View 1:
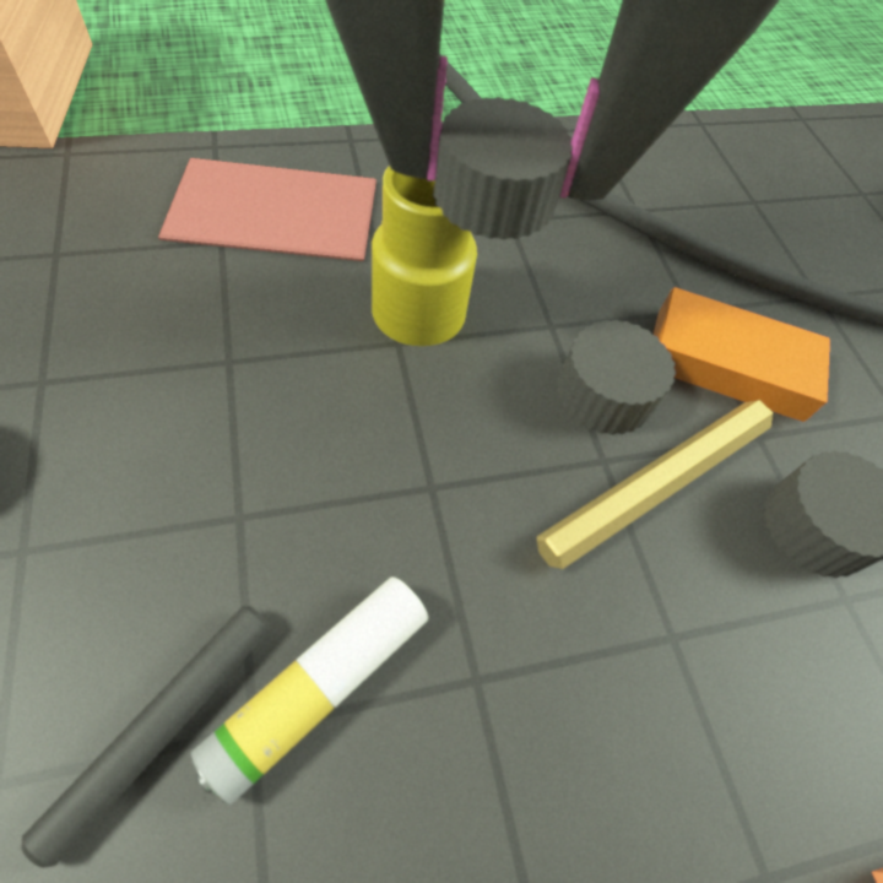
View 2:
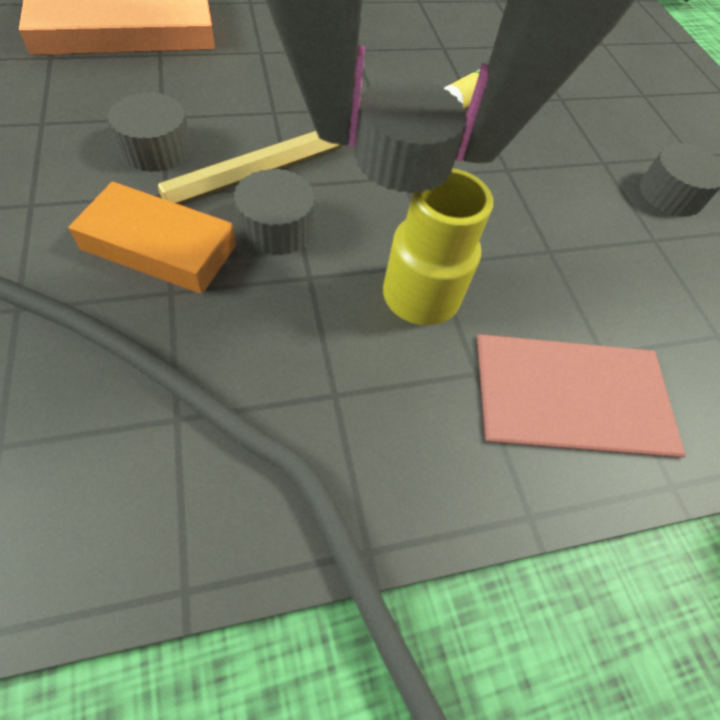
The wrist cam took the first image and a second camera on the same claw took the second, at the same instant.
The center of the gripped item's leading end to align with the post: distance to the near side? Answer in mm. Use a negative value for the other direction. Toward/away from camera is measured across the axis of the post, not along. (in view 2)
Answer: 4.4

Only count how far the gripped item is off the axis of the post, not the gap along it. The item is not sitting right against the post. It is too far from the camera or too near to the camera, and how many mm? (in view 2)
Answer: Too far from the camera, by 4.4 mm.

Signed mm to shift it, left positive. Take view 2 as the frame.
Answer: -14.0 mm

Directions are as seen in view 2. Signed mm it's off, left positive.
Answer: 14.0 mm
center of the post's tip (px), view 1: (431, 181)
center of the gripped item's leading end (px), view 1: (495, 197)
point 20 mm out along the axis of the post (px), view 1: (439, 86)
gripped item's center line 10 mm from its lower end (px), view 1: (504, 151)
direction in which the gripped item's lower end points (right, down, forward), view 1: [-0.09, 0.51, 0.86]
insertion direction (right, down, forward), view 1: [-0.09, 0.51, 0.86]
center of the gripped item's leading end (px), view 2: (403, 158)
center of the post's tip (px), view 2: (453, 194)
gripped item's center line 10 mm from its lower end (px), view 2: (411, 121)
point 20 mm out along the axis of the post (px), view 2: (477, 120)
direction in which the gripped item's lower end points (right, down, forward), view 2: [-0.09, 0.51, 0.86]
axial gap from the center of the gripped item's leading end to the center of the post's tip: 3.3 mm
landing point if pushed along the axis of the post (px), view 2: (401, 169)
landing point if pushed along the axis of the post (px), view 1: (492, 210)

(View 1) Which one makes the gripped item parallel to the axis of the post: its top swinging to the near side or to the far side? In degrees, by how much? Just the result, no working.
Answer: 0°
